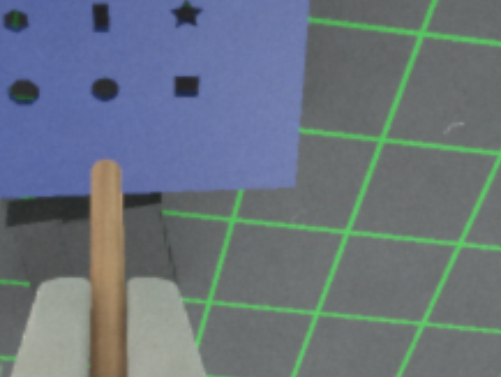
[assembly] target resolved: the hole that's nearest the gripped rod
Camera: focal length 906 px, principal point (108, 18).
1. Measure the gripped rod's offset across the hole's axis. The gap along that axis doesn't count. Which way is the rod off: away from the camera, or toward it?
toward
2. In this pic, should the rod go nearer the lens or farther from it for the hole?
Farther
